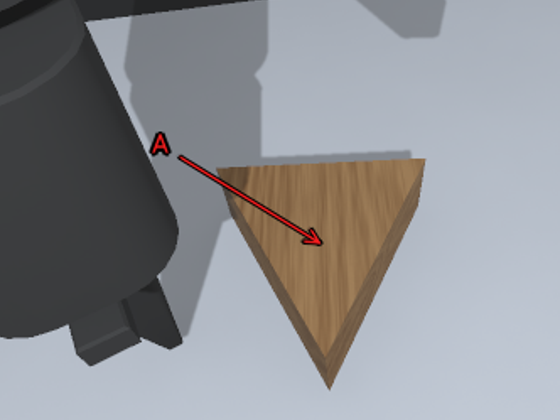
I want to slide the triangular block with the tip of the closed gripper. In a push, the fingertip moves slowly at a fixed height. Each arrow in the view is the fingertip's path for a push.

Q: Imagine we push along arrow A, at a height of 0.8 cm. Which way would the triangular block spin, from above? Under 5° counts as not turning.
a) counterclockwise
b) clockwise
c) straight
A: a
